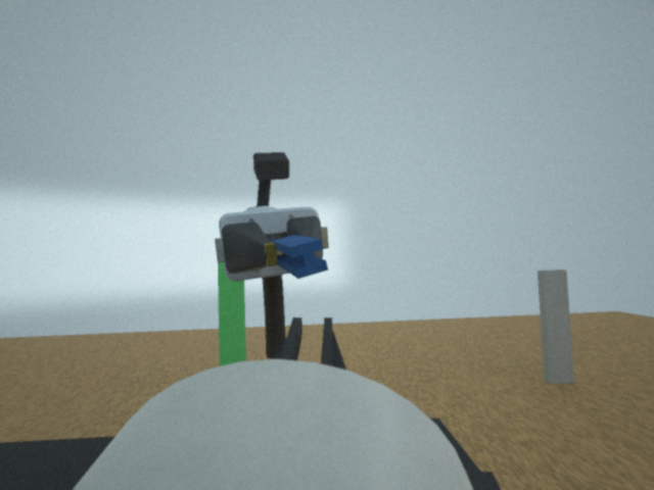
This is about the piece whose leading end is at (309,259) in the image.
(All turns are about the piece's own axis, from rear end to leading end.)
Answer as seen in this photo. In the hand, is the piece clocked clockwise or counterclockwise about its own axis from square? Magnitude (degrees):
8° counterclockwise
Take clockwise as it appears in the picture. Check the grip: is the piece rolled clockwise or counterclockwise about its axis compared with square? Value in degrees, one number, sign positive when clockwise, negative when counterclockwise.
-8
